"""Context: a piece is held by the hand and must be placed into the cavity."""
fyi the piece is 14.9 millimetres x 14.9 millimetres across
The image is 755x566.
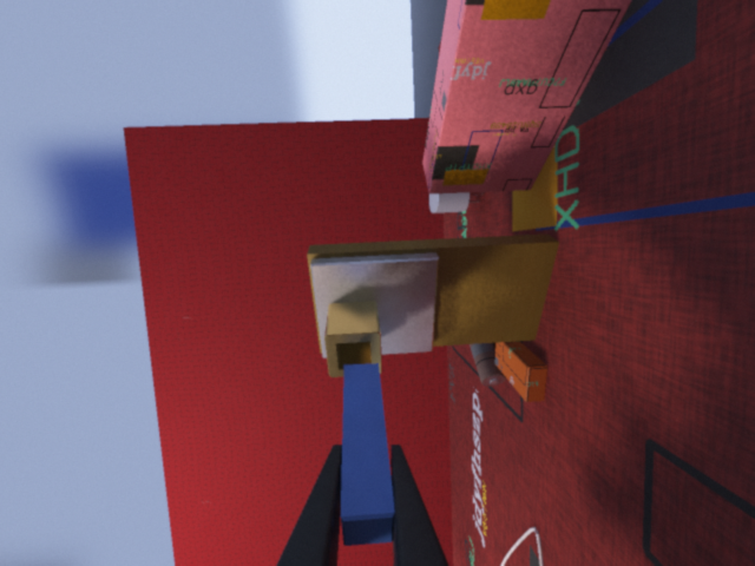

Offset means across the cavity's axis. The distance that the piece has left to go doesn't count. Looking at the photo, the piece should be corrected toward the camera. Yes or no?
Yes
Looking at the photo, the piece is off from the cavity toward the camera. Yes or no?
No
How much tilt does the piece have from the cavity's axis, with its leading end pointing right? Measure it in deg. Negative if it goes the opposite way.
0
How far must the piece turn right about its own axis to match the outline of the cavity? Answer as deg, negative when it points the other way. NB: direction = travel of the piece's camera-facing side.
-1
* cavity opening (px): (354, 356)
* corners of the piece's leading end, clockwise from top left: (346, 365), (376, 363), (376, 385), (347, 387)
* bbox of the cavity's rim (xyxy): [335, 341, 371, 370]
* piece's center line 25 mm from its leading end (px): (363, 422)
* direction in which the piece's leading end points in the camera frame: [-0.07, -0.47, 0.88]
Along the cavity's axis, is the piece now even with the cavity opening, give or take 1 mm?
no
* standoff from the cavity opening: 12 mm
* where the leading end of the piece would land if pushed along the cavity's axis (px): (361, 358)
